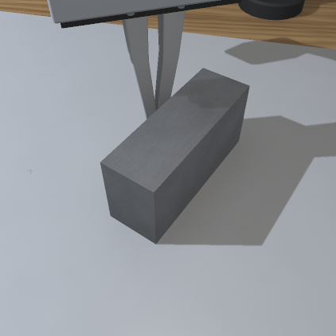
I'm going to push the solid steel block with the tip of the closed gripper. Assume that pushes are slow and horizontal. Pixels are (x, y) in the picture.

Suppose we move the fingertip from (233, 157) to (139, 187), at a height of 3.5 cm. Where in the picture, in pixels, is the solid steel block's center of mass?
(181, 149)

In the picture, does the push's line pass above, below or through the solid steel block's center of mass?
Below it

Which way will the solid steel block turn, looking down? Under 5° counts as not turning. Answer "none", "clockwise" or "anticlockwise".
clockwise
